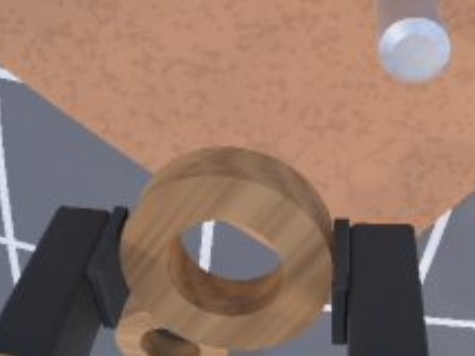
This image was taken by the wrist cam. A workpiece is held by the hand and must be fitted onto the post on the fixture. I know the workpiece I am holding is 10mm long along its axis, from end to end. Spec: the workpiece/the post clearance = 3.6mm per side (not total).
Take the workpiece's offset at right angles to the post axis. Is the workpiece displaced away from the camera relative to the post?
Yes
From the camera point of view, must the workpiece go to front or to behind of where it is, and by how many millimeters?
To front, 32.0 mm
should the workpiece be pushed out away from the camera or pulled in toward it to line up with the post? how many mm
pulled in toward the camera, 32.0 mm
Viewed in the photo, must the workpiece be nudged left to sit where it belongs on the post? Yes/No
No
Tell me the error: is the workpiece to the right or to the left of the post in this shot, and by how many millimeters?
To the left, 25.5 millimeters
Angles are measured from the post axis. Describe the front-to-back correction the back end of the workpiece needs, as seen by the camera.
Leaning away from the camera
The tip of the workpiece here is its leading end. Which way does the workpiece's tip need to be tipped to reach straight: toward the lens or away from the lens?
Toward the lens, by 10°.
